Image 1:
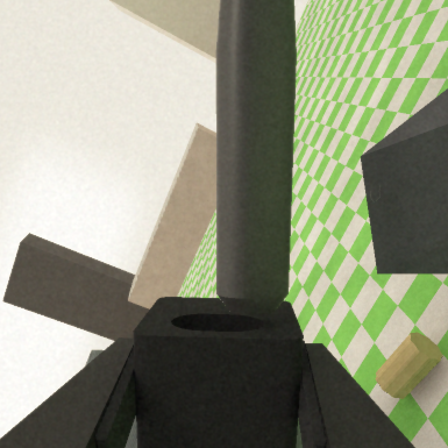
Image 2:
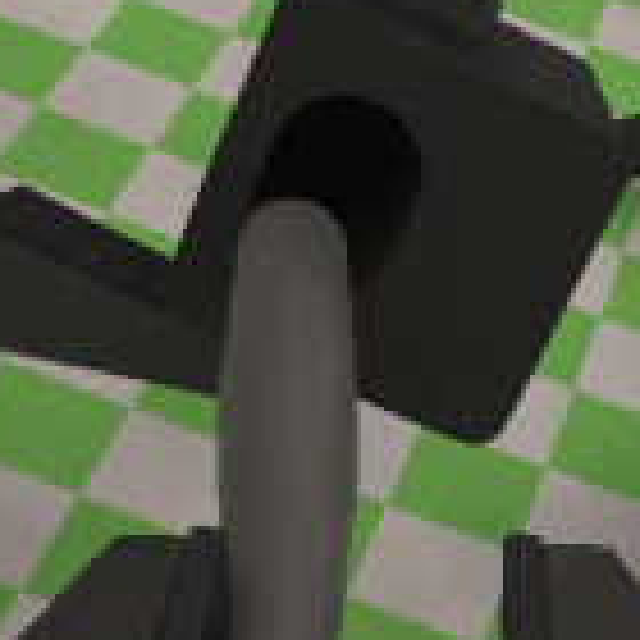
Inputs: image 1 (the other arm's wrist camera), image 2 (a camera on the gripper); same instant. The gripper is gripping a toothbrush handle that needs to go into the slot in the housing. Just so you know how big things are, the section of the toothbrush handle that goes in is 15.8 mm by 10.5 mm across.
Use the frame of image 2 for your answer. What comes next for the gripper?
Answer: Tilt the toothbrush handle's back end 2 degrees to the left, pivoting on its leading end. Roll it 24 degrees clockwise, as seen from its back end. Shift the toothbrush handle 2.8 mm to the right and 7.0 mm toward the viewer. Then guide it straight in.
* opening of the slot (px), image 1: (217, 322)
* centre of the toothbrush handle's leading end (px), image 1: (252, 311)
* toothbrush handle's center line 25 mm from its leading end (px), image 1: (254, 190)
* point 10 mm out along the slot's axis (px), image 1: (218, 276)
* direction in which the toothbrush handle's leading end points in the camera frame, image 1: [-0.02, 0.96, 0.26]
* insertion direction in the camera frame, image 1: [-0.04, 0.95, 0.30]
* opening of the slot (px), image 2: (333, 197)
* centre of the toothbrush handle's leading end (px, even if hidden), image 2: (293, 270)
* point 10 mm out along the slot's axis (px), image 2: (330, 223)
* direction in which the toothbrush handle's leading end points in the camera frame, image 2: [-0.06, -0.42, 0.91]
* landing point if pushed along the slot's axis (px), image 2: (294, 262)
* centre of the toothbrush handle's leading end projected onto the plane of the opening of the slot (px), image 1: (252, 324)
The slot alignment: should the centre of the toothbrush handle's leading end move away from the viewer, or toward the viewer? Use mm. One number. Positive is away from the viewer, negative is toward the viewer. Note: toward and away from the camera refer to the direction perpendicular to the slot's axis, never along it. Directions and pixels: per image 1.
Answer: 1.0
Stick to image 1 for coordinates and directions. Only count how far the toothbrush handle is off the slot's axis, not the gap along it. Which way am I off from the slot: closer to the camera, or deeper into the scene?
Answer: Closer to the camera.
